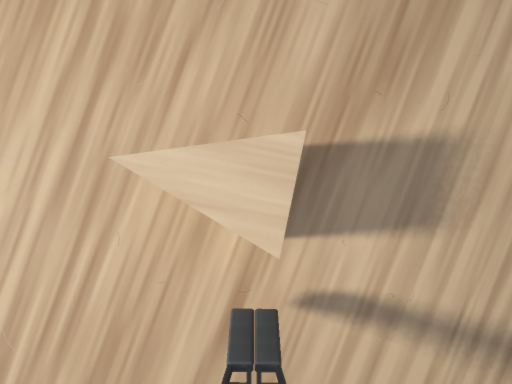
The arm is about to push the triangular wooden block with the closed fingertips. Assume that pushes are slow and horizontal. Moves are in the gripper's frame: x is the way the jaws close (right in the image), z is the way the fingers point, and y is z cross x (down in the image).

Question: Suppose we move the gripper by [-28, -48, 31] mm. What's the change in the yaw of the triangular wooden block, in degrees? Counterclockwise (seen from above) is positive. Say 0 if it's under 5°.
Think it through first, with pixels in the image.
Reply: The push goes from [254, 313] to [187, 171].
In the image, it goes mostly up.
The center of mass is at [235, 183].
The push's line passes left of the center of mass.
Pushing up, left of the center of mass, turns it clockwise.
Answer: -20
